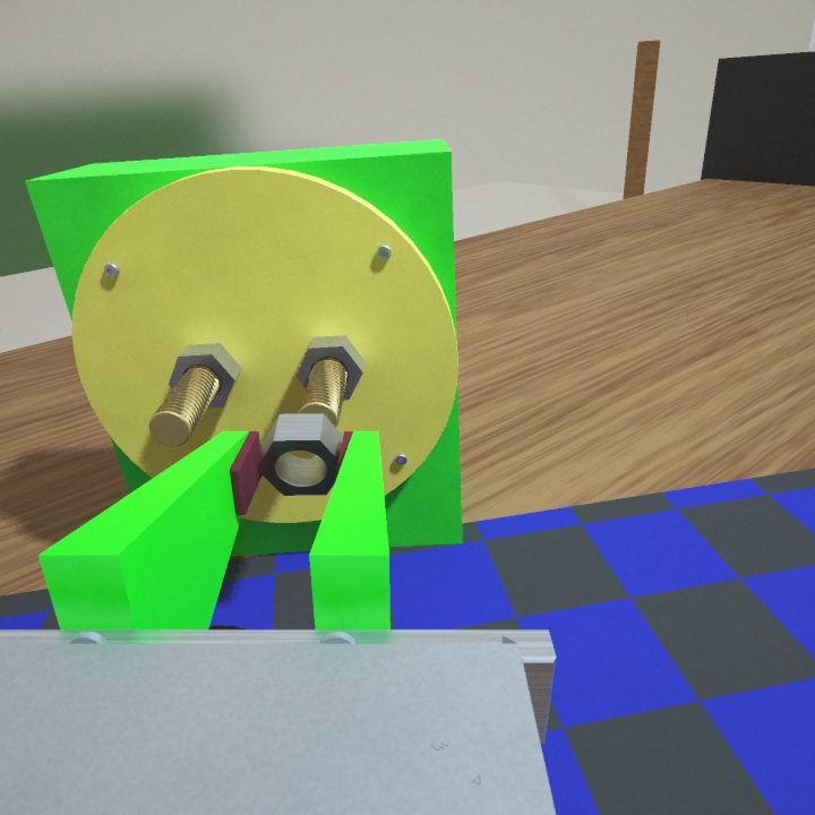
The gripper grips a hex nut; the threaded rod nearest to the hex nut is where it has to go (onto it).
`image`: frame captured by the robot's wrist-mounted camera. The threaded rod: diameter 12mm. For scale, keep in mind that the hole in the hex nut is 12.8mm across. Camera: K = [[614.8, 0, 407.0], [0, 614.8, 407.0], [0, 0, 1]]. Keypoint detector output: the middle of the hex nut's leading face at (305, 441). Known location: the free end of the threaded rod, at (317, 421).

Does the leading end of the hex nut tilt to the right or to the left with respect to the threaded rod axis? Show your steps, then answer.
Leading end at (305, 441)
10 mm back along its center line: (301, 468)
If it were straight, that would be at (299, 462)
The difference has a component of 2.9 px to the right
At about 4.07 px/mm, that's 2.9 / 4.07 = 0.7 mm
Its rear end leans asin(0.7 / 10) = 4° that way, so its leading end points to the left
=> Left
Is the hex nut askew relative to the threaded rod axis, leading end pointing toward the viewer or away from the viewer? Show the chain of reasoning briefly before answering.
If it were straight, the hex nut would be seen about 32° from end-on
It's seen about 43° from end-on
Its rear end leans 43 - 32 = 11° away from the viewer, so its leading end points toward the viewer
=> Toward
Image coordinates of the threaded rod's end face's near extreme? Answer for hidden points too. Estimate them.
(321, 403)
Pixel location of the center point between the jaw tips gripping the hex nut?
(303, 451)
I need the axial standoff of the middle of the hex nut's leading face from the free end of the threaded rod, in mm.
13.5 mm
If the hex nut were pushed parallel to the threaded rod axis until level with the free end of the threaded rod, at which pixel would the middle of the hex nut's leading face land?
(312, 416)
